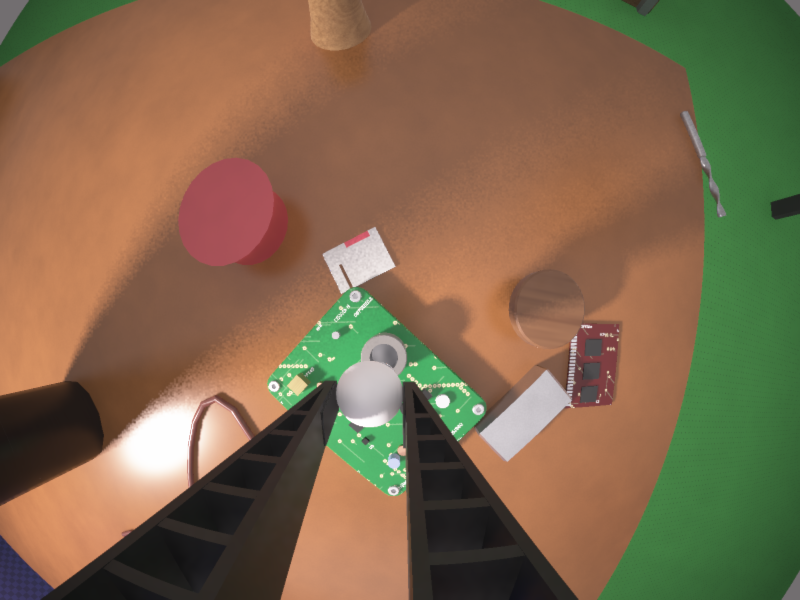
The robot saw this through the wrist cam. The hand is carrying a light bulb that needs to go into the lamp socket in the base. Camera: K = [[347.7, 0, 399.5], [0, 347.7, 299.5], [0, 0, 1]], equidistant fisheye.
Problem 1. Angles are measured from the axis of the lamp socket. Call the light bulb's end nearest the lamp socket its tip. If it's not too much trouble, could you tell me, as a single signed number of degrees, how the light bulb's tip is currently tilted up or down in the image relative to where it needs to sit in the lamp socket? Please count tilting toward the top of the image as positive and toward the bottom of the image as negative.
+2°
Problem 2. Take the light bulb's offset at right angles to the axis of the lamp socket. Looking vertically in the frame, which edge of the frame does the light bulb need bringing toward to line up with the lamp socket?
The top edge
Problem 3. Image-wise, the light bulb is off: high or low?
Low
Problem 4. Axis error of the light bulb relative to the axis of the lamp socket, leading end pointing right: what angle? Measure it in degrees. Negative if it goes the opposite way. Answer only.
6
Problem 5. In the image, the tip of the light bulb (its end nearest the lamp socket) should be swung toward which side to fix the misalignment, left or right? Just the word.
left
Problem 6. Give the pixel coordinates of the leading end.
[381, 376]
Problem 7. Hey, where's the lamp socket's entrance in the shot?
[383, 357]
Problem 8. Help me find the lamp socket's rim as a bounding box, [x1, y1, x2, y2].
[369, 343, 397, 371]
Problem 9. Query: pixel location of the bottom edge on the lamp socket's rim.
[383, 371]
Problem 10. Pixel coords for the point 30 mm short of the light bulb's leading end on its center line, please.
[367, 397]
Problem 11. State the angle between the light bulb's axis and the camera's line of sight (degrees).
16 degrees
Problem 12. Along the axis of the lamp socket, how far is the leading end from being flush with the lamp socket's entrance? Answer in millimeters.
Unclear from nearly end-on: roughly 13 to 30 mm. A side view would settle it.
